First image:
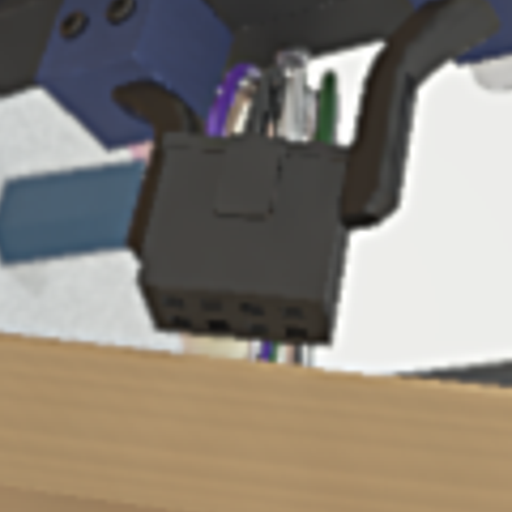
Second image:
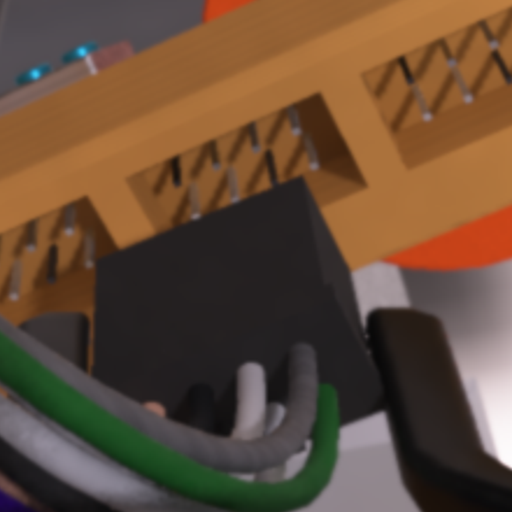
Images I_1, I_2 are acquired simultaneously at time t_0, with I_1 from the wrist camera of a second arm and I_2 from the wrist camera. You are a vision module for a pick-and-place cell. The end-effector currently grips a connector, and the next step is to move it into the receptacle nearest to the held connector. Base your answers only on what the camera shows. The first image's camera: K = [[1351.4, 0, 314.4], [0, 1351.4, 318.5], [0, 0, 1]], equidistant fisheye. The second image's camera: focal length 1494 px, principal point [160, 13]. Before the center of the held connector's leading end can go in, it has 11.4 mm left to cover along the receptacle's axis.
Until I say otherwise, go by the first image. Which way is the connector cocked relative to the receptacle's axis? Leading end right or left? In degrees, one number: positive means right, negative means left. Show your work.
Leading end at [235, 317]
10 mm back along its center line: [251, 237]
If it were straight, that would be at [252, 237]
The difference has a component of 1.4 px left
At about 9.24 px/mm, that's 1.4 / 9.24 = 0.2 mm
Its rear end leans asin(0.2 / 10) = 1° that way, so its leading end points right
Answer: 1

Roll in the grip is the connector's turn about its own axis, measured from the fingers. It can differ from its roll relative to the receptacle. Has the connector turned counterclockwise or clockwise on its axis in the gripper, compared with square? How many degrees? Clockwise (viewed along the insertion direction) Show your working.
Across its leading end, its midline runs from [144, 309] to [328, 325]
Square in the fingers, that would run from [160, 329] to [315, 304]
So it's rolled about 25° counterclockwise
Answer: Counterclockwise, 25°

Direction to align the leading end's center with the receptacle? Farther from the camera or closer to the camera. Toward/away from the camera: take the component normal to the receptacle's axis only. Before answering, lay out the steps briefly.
The first image: leading end at [235, 317], receptacle at [245, 419]
The second image: leading end at [223, 262], receptacle at [246, 182]
Let g be the gap along the axis, d the offset away from the first image's camera, and s the offset to the right in the first image
s ≈ -3.2 mm
In the first image it looks 10.2 mm out along the axis: 0.91 g - 0.41 d - 0.01 s = 10.2
In the second image it looks 6.7 mm out along the axis: 0.5 g - 0.75 d - 0.43 s = 6.7
Solving: g = 11.4 mm, d = 0.5 mm
Answer: Closer

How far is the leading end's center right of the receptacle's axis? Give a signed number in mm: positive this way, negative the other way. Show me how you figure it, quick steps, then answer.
Leading end at [235, 317], receptacle at [245, 419]
Gap along the axis ≈ 11.4 mm
Pushed straight in, it lands at [213, 415]
Its miss has a component of 31.6 px left
Scale that way ≈ 9.94 px/mm
Offset = 31.6 / 9.94 = 3.2 mm
Answer: -3.2

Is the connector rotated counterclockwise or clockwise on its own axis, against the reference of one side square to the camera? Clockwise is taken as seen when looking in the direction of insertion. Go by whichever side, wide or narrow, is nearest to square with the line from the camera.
Clockwise

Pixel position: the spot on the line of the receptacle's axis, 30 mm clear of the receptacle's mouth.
[295, 176]

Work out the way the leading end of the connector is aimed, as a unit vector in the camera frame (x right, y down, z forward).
[-0.15, 0.87, -0.47]

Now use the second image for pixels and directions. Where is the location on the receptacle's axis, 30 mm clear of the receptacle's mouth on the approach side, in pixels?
[275, 378]

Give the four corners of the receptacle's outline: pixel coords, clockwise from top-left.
[123, 178], [320, 91], [368, 187], [177, 270]

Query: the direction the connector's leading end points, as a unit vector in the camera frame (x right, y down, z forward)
[-0.01, -0.41, 0.91]

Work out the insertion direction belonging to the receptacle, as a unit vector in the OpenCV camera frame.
[-0.02, -0.40, 0.92]

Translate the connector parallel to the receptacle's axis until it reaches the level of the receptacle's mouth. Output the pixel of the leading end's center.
[216, 196]
